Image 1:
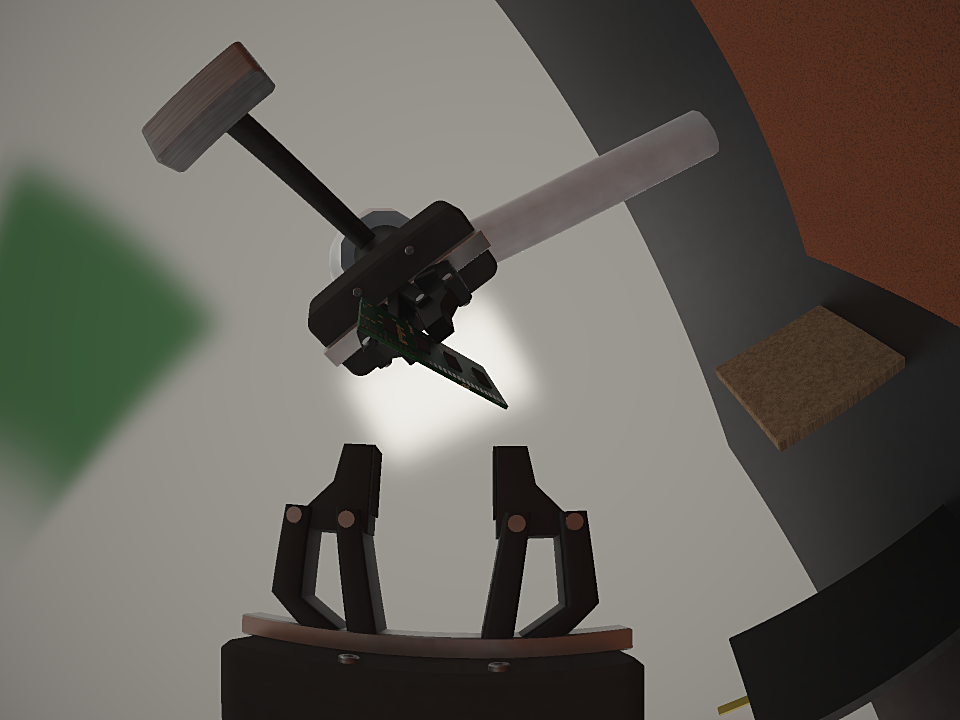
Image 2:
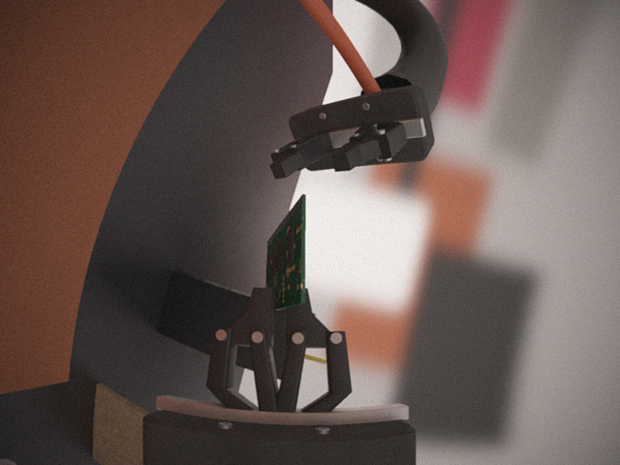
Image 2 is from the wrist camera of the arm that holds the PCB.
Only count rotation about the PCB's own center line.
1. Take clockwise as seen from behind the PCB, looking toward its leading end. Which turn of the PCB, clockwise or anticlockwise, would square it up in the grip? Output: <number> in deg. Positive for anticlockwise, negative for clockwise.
20

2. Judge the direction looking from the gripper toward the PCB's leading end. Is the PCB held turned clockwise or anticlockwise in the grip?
clockwise

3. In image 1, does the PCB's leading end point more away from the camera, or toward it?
toward

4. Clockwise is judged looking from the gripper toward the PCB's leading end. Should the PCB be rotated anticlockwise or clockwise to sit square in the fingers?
anticlockwise

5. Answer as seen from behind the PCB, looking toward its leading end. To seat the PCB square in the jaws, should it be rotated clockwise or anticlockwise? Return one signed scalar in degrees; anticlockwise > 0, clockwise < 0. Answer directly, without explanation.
20
